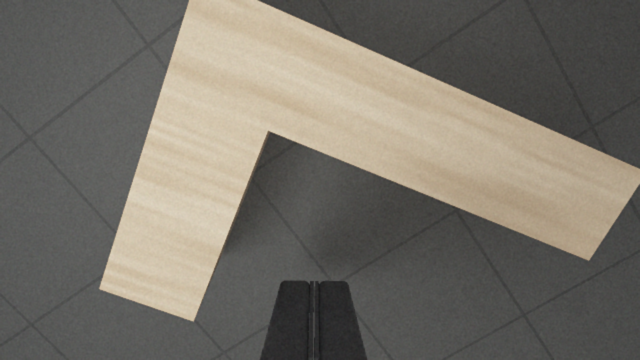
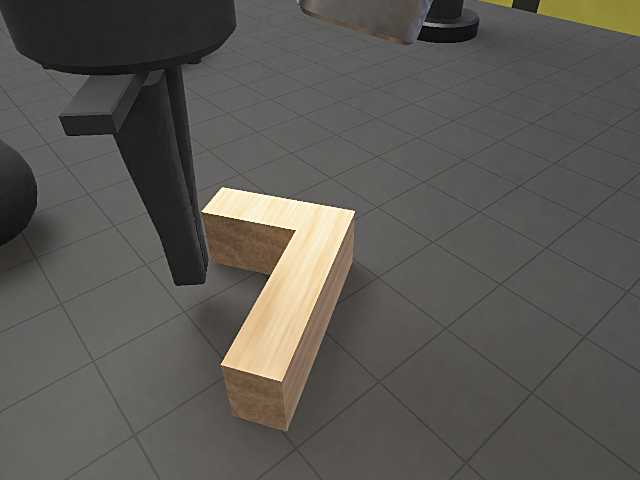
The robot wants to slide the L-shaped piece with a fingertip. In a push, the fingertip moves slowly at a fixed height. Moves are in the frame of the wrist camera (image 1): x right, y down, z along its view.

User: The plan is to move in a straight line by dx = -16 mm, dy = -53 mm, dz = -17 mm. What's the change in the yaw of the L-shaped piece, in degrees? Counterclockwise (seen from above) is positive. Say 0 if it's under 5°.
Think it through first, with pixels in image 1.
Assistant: The push goes from (314, 303) to (243, 94).
In image 1, it goes mostly up.
The center of mass is at (330, 141).
The push's line passes left of the center of mass.
Pushing up, left of the center of mass, turns it clockwise.
Answer: -26

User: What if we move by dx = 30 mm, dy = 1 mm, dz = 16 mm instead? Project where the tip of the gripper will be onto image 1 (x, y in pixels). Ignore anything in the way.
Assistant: (413, 291)

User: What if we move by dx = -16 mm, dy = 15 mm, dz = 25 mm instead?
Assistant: (265, 328)

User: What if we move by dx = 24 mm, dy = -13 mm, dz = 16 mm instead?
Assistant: (394, 248)

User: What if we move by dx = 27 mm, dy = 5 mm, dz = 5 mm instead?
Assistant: (411, 316)
